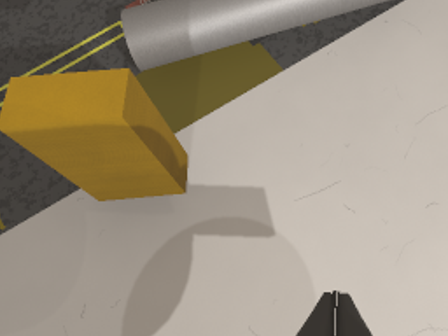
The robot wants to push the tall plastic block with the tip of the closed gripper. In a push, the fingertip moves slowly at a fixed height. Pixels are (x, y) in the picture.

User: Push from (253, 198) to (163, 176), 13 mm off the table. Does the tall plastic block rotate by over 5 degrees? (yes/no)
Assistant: no
